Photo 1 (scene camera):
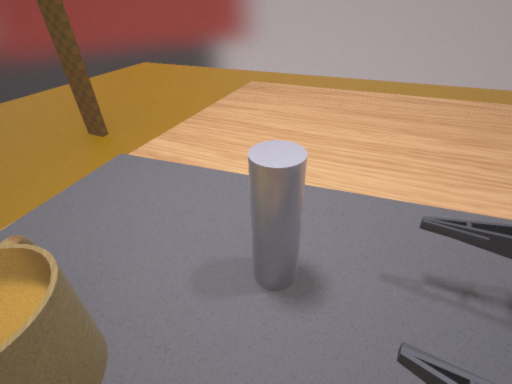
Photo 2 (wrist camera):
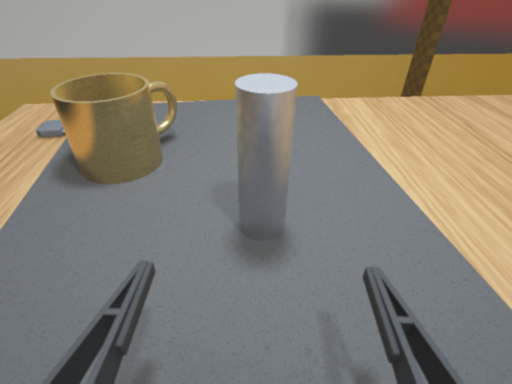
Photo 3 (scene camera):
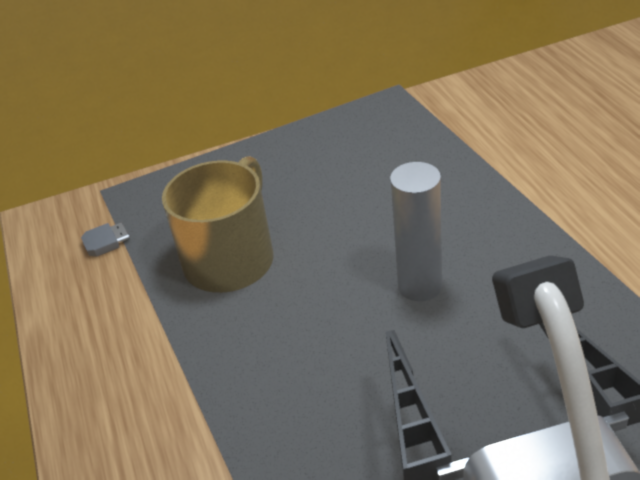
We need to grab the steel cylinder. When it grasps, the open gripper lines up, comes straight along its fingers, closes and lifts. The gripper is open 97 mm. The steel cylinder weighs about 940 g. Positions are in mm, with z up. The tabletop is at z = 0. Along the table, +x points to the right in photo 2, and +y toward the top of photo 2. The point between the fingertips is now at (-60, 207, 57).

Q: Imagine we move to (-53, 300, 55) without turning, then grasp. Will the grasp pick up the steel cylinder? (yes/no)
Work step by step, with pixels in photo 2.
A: Open fingertips: (198, 164) and (336, 167)
Their height above the table: 55 mm
Way in: clear.
The fingers overlap it by 19 mm from their tips.
Width at the pads: 36 mm
Once gripped, the pads press on it head-on.
Weight: about 940 g
Center of mass: (263, 164)
The pads can hold that.
Answer: yes

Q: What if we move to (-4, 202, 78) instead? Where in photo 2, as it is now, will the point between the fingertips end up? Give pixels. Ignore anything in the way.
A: (396, 246)

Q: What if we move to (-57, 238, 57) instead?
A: (263, 224)

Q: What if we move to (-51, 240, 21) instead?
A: (271, 263)

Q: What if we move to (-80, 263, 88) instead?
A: (221, 150)

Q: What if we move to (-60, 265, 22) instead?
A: (257, 234)

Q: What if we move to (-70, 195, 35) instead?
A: (237, 318)

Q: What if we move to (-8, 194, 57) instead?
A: (378, 293)

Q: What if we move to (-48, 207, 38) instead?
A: (281, 294)
